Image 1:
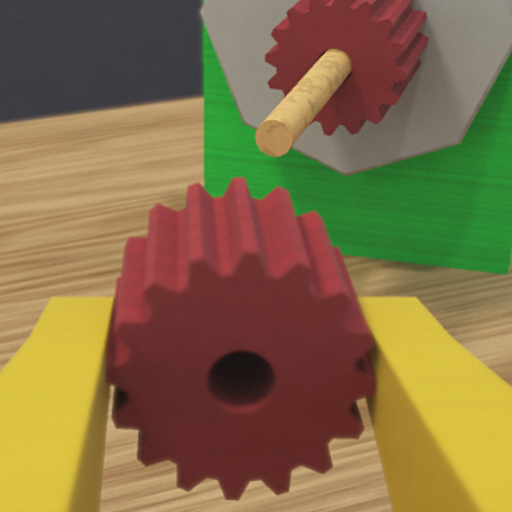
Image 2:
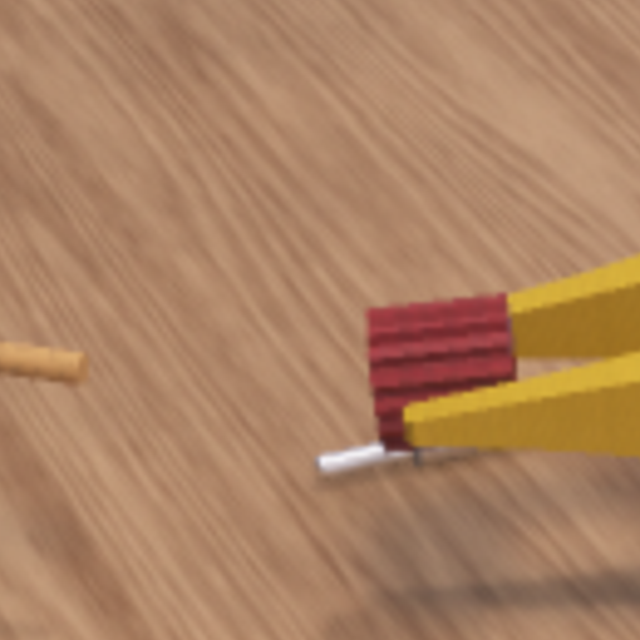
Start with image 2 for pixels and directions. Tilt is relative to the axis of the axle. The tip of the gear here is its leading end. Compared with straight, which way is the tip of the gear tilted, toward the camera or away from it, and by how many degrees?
Toward the camera, 14°
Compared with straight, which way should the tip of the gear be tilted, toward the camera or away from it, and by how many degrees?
Away from the camera, 14°
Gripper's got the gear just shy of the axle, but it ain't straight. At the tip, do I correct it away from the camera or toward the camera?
Away
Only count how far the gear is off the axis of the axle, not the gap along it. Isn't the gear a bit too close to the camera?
No
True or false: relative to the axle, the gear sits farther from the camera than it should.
True
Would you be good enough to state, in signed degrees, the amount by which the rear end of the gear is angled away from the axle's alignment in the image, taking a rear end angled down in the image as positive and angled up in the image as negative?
-14°
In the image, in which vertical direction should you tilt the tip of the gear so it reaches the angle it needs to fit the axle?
Up
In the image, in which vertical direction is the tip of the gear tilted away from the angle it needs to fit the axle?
Down
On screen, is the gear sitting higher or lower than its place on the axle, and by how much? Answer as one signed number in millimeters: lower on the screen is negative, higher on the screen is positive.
+4.5 mm
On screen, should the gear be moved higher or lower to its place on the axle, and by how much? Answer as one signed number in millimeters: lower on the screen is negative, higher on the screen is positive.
-4.5 mm
